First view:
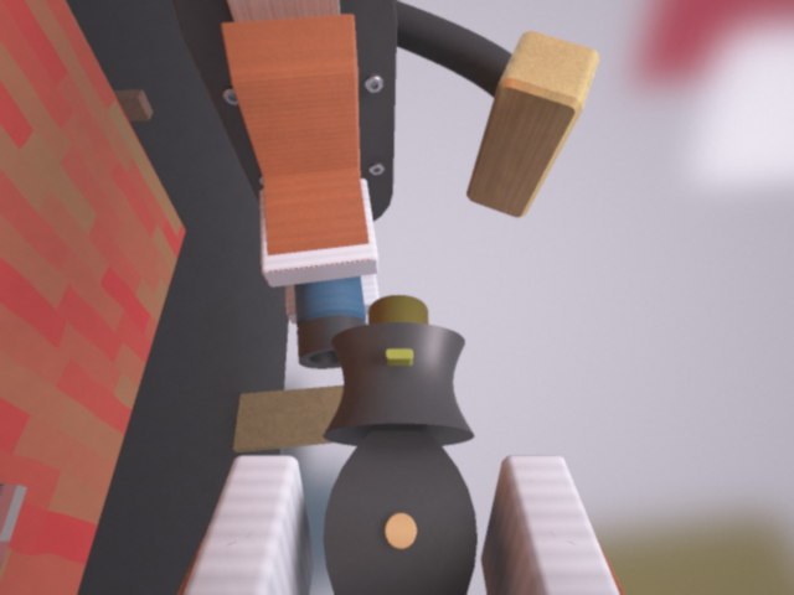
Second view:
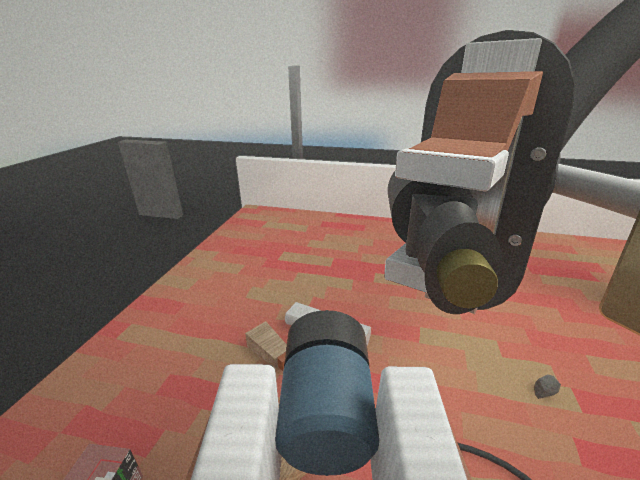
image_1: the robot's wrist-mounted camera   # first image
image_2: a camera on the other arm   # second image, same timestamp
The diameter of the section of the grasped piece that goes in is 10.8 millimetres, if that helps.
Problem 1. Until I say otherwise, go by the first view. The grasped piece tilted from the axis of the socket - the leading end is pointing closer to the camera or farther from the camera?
Farther
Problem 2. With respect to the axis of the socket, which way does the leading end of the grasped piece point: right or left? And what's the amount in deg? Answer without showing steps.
Right, 9 degrees
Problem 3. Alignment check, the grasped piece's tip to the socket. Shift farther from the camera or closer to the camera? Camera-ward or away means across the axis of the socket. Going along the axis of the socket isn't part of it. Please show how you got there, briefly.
The first view: leading end at x=398, y=309, socket at x=335, y=358
The second view: leading end at x=470, y=286, socket at x=326, y=339
Let g be the gap along the axis, d the offset away from the first view's camera, and s the offset to the right in the first view
s ≈ 14.0 mm
In the first view it looks -7.4 mm out along the axis: 0.96 g + 0.28 d - 0.02 s = -7.4
In the second view it looks 29.1 mm across the axis (right is positive): -1.0 d + 0.01 s = 29.1
Solving: g = 1.0 mm, d = -29.0 mm
So: Farther
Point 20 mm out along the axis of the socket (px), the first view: x=343, y=445
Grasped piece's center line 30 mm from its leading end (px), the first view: x=399, y=493
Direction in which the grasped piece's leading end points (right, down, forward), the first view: [0.00, -0.85, 0.53]
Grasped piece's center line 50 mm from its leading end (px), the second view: x=430, y=210
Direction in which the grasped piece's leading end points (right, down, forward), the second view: [-0.14, 0.39, -0.91]
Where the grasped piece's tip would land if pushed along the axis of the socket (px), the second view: x=472, y=290
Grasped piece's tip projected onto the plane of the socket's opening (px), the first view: x=397, y=303
